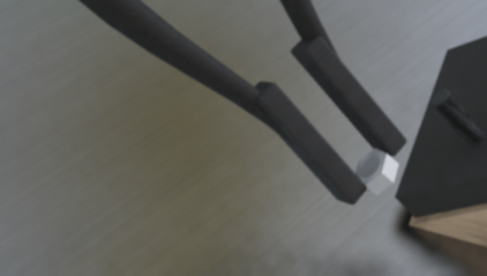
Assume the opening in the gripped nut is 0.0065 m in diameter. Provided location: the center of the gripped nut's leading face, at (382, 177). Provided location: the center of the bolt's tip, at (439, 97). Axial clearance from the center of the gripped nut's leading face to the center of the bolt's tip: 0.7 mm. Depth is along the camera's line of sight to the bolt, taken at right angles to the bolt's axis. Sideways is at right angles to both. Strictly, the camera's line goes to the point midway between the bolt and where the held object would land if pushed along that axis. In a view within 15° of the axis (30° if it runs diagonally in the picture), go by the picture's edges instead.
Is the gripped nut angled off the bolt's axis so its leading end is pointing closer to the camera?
No
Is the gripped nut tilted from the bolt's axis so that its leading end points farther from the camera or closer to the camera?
Farther
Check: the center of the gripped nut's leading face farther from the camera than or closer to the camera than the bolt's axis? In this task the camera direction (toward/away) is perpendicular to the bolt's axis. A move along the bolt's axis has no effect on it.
Closer
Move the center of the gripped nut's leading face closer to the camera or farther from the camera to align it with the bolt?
Farther
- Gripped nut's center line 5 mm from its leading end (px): (370, 166)
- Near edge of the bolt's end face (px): (443, 101)
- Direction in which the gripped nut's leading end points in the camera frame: [0.61, 0.63, 0.47]
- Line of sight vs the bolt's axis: 60.1 degrees
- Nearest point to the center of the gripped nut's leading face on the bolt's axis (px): (438, 95)
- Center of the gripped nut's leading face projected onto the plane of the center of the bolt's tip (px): (384, 179)
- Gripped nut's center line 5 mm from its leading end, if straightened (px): (370, 165)
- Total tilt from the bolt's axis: 6.7 degrees
